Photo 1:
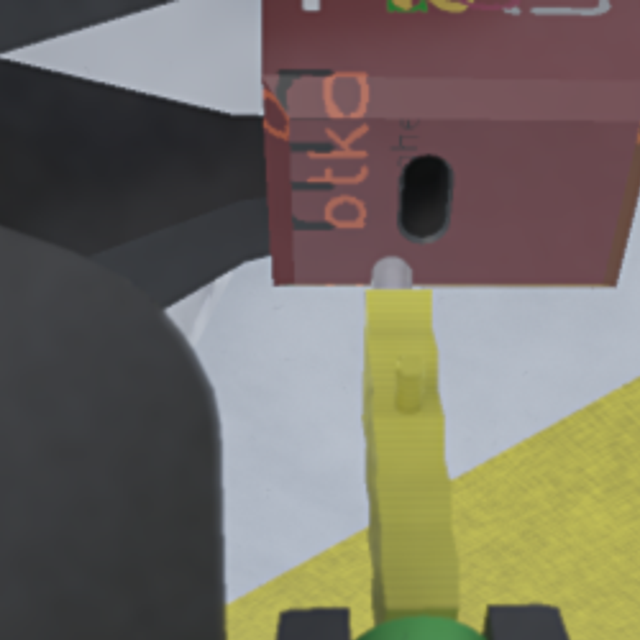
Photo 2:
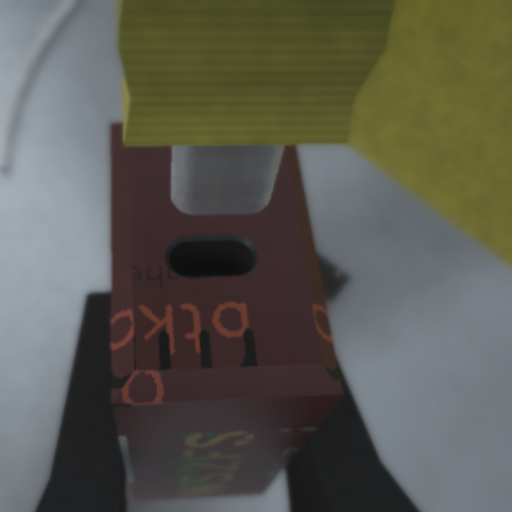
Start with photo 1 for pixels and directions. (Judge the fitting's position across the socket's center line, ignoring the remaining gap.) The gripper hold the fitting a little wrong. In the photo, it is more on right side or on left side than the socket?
Left side

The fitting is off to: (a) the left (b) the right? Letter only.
a

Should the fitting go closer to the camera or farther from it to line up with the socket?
Farther

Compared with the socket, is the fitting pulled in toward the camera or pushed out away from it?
Pulled in
